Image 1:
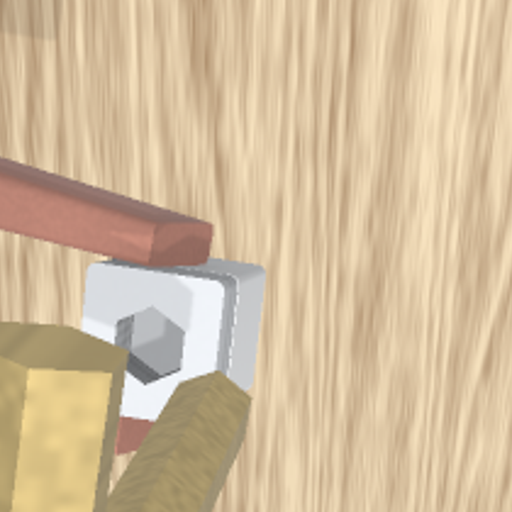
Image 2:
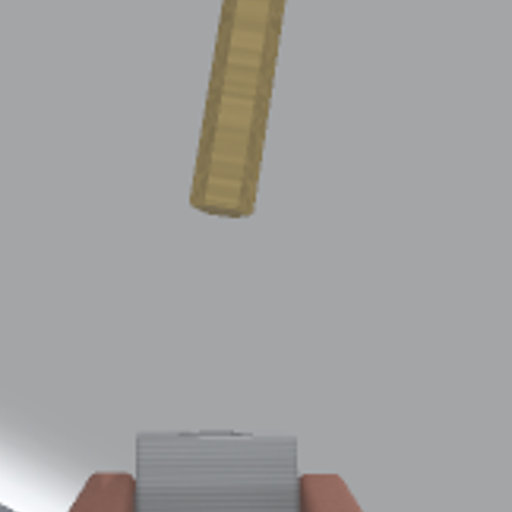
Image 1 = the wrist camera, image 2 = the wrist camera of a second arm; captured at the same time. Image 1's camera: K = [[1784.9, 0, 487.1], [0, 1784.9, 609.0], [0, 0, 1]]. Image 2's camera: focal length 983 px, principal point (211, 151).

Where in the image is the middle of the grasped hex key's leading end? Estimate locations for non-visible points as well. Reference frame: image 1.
(213, 408)
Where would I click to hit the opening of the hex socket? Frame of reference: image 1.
(148, 345)
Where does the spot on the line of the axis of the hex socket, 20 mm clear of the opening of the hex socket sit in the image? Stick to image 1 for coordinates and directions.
(111, 363)
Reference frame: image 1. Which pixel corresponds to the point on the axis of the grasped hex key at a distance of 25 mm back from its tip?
(168, 492)
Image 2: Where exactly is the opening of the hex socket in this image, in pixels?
(212, 434)
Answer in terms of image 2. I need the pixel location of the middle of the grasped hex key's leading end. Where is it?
(220, 211)
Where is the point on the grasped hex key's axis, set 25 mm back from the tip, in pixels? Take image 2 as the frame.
(249, 29)
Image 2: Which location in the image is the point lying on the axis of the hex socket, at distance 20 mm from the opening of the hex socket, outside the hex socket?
(211, 252)
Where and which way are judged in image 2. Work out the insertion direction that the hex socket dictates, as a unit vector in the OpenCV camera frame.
[0.01, 0.98, -0.22]
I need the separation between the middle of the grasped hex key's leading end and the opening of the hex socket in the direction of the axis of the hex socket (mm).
27 mm
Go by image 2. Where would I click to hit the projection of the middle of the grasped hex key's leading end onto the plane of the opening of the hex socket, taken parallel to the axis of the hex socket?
(222, 427)
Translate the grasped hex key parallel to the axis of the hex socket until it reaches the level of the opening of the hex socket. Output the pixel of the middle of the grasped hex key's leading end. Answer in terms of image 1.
(249, 379)
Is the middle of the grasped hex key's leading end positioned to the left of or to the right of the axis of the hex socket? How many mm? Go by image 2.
Right, 1 mm
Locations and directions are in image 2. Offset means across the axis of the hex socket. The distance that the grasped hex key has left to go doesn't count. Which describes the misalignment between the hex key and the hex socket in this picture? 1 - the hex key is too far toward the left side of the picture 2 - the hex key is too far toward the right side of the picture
2
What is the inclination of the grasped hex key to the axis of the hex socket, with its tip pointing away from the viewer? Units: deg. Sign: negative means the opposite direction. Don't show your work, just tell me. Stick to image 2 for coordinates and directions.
-1.6
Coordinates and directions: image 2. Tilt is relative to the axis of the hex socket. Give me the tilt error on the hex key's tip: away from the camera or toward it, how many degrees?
Toward the camera, 1.6°
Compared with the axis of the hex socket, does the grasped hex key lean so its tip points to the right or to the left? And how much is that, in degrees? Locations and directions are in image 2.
Left, 9.5 degrees
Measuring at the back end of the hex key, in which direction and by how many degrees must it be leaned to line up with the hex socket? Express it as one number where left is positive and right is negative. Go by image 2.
+9.5°
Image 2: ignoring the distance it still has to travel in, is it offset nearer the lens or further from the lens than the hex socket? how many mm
further from the lens, 12 mm
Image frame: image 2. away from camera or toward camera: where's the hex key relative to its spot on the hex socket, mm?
away from camera, 12 mm
